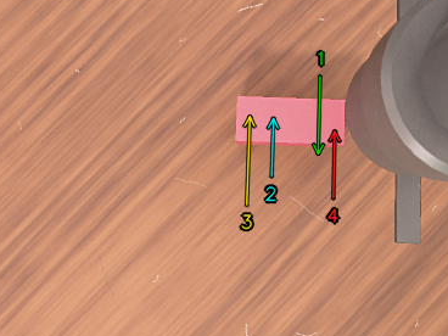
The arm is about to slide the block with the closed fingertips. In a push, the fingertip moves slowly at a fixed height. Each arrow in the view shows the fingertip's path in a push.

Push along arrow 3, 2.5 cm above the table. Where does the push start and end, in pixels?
From (246, 205) to (249, 116)

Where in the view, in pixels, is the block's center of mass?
(288, 122)

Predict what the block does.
It slides, and turns clockwise by about 30° (seen from above).
